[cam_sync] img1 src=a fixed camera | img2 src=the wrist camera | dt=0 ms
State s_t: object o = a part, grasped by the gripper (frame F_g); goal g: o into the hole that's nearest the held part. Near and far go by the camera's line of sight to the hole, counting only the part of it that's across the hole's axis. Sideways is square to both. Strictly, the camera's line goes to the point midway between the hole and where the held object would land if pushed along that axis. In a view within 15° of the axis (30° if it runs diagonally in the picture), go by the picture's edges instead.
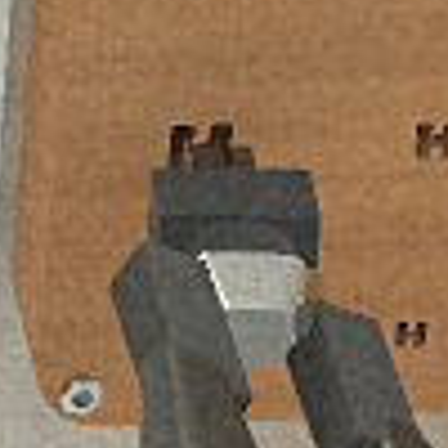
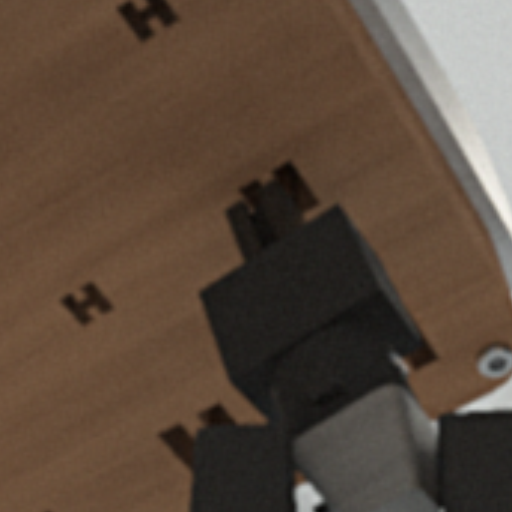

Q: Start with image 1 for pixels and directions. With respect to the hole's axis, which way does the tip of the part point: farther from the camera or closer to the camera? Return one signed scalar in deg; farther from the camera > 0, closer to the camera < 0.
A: 13
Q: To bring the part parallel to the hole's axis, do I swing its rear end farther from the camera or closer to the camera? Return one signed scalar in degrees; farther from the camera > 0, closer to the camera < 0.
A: 13
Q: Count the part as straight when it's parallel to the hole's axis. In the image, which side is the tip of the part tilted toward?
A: Right
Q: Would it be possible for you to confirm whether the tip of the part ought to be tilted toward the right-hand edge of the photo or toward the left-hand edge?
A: It ought to be tilted toward the left-hand edge.
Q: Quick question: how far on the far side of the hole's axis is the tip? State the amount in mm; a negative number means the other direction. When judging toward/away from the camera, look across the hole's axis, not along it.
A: 1.6
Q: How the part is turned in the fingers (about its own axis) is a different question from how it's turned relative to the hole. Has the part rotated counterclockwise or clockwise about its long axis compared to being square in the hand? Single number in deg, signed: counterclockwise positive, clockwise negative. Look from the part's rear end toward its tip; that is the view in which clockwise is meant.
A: 25
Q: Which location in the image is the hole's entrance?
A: (200, 150)
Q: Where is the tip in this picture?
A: (219, 171)
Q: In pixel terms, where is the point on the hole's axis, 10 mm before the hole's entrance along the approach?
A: (215, 198)
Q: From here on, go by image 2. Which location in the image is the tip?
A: (263, 211)
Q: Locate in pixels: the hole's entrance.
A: (279, 196)
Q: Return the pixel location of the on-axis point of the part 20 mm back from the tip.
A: (313, 327)
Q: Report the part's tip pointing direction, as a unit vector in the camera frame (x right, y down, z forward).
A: [-0.28, -0.70, 0.66]
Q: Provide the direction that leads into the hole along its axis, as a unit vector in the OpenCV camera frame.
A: [-0.08, -0.64, 0.76]
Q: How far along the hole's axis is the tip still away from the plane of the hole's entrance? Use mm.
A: 2.9 mm
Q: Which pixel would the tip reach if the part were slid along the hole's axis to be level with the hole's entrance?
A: (261, 197)
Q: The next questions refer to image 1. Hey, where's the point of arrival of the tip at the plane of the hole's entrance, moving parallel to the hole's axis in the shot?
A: (215, 157)
